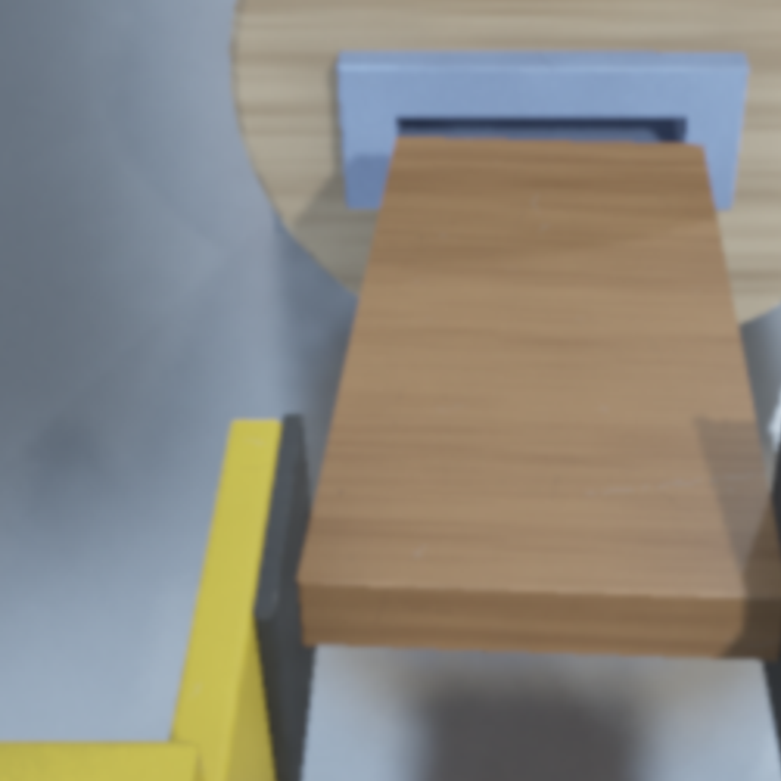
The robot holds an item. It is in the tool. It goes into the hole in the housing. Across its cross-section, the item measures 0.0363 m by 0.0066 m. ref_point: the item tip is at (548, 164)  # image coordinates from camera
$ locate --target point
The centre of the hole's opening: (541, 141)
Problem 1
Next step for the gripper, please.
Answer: Tilt the item's tail end 2 degrees right and 6 degrees to the far side, pivoting on its tip. Move the item 0.7 mm left and 5.0 mm to the far side. Then slide it straight in.
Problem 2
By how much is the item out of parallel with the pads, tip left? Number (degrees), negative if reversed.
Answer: -3
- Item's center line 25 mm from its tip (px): (546, 272)
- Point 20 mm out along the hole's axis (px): (547, 230)
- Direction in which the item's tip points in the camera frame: [0.04, -0.50, 0.86]
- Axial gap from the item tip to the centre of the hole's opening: 13.4 mm
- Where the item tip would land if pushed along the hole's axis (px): (544, 107)
